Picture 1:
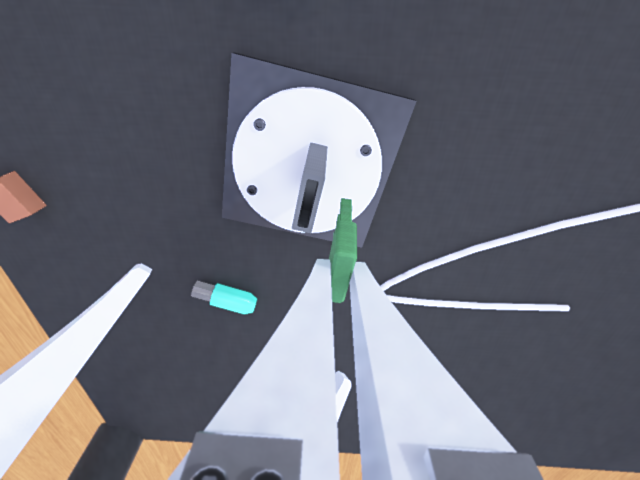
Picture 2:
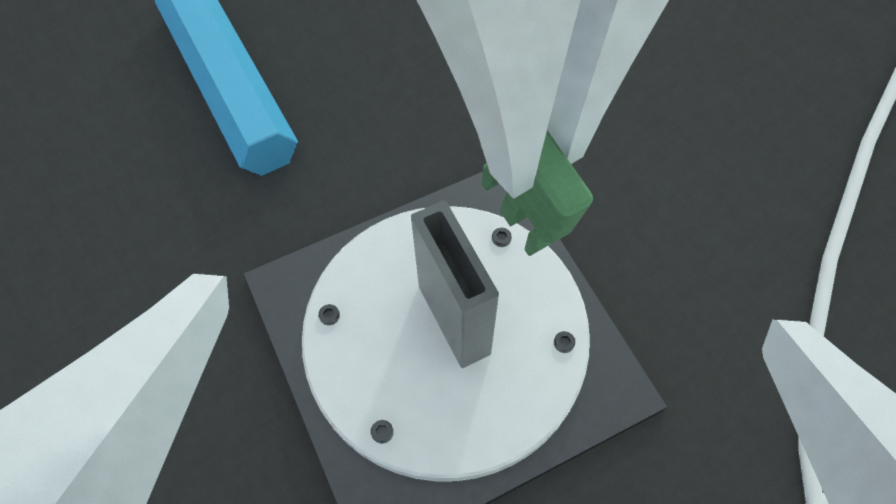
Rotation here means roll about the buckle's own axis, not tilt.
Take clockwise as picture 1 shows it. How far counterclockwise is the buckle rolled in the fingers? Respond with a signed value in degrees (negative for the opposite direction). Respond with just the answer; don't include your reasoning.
-2.9
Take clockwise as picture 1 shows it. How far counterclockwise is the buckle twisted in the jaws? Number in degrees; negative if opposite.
-2.9
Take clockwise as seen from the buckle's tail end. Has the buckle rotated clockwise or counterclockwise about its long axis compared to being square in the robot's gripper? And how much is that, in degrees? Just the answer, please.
clockwise, 2.9 deg
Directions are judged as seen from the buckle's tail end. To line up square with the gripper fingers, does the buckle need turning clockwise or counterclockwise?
counterclockwise
